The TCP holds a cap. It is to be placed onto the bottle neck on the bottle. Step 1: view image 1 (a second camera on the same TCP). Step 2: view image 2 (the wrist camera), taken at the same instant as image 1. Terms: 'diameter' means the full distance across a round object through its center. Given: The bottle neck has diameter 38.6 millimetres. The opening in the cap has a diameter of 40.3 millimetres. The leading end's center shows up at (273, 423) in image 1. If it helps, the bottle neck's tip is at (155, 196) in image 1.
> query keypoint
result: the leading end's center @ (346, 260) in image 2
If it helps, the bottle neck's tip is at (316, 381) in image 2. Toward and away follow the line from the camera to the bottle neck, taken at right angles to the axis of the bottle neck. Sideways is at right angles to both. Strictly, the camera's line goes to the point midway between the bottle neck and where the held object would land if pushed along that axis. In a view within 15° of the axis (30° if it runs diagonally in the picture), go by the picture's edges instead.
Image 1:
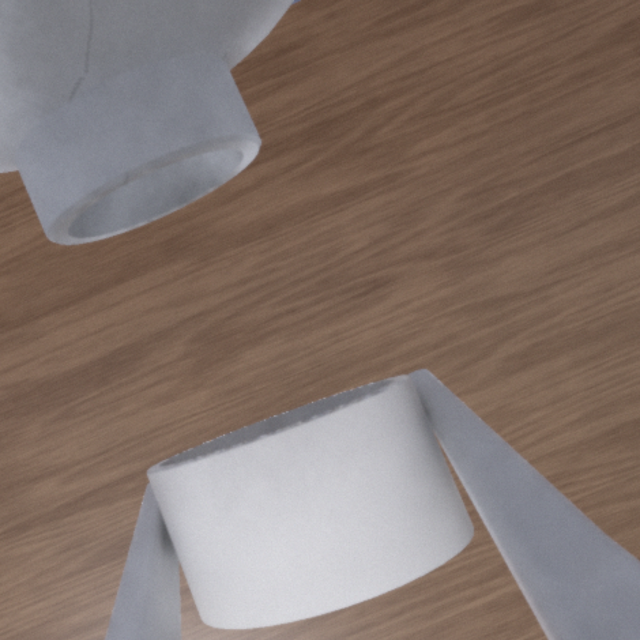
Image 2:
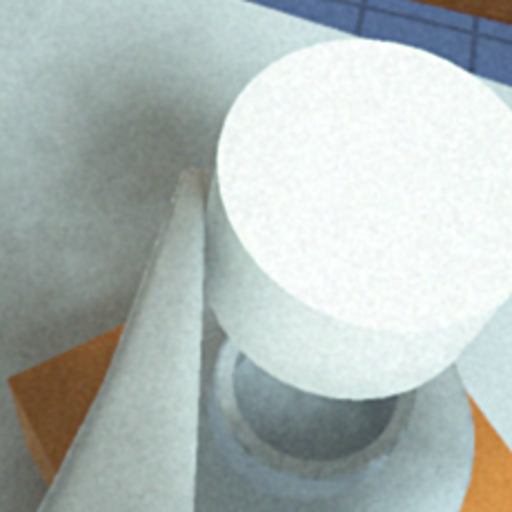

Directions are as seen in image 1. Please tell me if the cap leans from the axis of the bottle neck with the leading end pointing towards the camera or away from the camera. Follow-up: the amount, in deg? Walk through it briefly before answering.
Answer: If it were straight, the cap would be seen about 95° from end-on
It's seen about 93° from end-on
Its back end leans 95 - 93 = 2° towards the camera, so its leading end points away from the camera
Answer: away, 2 degrees
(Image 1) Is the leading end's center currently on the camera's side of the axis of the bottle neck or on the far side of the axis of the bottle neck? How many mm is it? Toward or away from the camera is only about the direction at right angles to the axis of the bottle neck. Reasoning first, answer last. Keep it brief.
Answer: Image 1: leading end at (273, 423), bottle neck at (155, 196)
Image 2: leading end at (346, 260), bottle neck at (316, 381)
Let g be the gap along the axis, d the offset away from image 1's camera, and s the offset to the right in image 1
s ≈ 2.8 mm
In image 1 it looks 41.5 mm out along the axis: 0.98 g + 0.22 d = 41.5
In image 2 it looks 18.5 mm out along the axis: 0.41 g + 0.88 d - 0.24 s = 18.5
Solving: g = 41.8 mm, d = 2.3 mm
Answer: far side, 2.3 mm
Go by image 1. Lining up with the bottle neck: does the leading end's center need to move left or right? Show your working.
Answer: Leading end at (273, 423), bottle neck at (155, 196)
Gap along the axis ≈ 42.0 mm
Pushed straight on, it lands at (171, 192)
Its miss has a component of 16.9 px right
Scale that way ≈ 6.02 px/mm
Offset = 16.9 / 6.02 = 2.8 mm
Answer: left
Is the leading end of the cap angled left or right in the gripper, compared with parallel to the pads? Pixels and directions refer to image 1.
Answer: right
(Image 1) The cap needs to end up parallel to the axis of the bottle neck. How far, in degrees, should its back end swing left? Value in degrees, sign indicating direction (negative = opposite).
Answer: -2
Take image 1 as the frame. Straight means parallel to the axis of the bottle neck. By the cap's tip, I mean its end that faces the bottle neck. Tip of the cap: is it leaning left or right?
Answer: Right.
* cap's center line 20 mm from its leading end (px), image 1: (320, 540)
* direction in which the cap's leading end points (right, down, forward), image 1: [-0.35, -0.93, 0.12]
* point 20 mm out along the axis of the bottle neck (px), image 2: (336, 337)
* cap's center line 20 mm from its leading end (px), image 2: (379, 191)
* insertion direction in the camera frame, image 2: [-0.01, 0.65, 0.76]
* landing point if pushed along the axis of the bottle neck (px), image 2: (303, 367)
